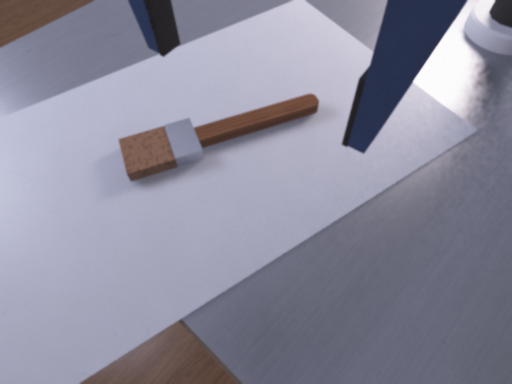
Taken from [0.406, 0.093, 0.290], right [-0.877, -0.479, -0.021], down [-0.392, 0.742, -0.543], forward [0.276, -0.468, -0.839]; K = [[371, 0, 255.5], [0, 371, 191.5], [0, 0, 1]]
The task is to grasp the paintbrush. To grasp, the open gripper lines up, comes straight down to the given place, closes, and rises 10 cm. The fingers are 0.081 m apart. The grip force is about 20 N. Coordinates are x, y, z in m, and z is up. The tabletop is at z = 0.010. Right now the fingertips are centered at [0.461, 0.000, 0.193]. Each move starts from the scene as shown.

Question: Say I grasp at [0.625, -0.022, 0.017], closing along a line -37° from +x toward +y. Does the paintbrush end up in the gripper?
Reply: No.

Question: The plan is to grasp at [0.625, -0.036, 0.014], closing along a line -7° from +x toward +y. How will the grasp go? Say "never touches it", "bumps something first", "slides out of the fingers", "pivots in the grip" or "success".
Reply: slides out of the fingers

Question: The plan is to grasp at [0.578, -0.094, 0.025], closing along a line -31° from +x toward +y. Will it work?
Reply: No

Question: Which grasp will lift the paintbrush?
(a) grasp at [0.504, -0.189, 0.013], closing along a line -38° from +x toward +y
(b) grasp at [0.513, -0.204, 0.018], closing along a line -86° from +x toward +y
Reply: (a)

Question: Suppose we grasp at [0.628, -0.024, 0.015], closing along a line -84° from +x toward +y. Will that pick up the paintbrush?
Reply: No

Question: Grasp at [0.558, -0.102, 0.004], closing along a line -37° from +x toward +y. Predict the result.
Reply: A finger hits the table on the way in.
